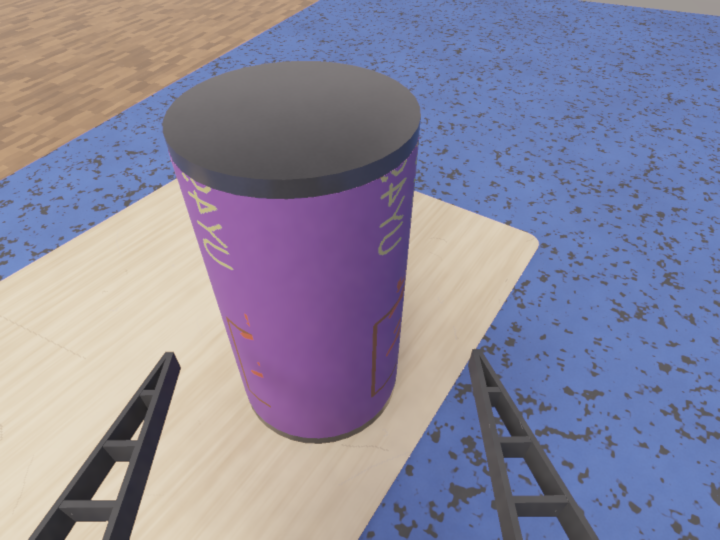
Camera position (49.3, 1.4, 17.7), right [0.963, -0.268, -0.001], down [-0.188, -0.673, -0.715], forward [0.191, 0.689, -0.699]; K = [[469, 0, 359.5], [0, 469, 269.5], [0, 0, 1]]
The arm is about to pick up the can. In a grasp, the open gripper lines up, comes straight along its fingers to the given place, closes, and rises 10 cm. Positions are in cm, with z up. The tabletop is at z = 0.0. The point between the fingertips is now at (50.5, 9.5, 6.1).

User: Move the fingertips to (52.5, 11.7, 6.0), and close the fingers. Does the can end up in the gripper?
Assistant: No.
